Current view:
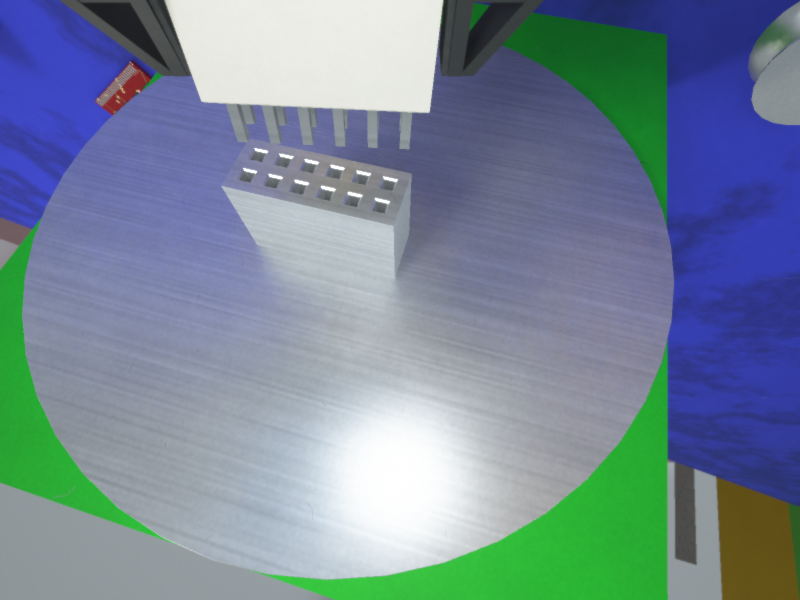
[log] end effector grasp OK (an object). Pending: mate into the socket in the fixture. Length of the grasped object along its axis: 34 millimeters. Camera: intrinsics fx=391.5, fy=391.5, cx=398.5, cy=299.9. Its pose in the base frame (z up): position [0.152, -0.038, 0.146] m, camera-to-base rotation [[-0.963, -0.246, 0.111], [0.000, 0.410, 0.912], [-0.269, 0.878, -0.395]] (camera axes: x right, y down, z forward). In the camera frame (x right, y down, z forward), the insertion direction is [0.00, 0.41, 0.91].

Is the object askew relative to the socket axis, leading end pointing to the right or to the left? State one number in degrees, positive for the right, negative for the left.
-6

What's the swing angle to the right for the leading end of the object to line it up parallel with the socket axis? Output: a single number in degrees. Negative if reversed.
6

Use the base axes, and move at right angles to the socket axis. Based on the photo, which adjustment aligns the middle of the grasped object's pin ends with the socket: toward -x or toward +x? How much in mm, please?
2.4 mm +x

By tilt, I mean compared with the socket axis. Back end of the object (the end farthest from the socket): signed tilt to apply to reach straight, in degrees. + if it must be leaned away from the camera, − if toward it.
-10°

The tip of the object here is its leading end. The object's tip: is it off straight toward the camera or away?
Toward, by 10°.

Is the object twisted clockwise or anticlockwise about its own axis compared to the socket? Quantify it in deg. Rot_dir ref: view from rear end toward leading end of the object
16 degrees anticlockwise

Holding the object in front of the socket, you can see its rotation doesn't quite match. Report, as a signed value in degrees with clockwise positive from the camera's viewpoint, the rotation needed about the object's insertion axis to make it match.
+16 degrees

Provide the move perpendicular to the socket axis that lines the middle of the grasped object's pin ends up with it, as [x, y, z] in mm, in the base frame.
[2.4, 0.0, 2.6]

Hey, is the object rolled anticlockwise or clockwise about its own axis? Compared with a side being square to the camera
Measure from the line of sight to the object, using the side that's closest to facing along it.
Clockwise

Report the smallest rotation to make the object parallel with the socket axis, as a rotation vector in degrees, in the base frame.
[-11, 0, 0]

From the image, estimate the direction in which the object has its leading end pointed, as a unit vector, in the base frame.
[0.00, 0.98, 0.19]
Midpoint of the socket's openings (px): (317, 179)
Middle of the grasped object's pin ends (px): (326, 133)
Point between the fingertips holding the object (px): (319, 61)
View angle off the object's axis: 58 degrees
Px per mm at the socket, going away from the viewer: 4.3
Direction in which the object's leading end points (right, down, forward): [-0.05, 0.57, 0.82]
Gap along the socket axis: 8.7 mm
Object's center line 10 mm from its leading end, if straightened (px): (314, 76)
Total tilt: 11 degrees
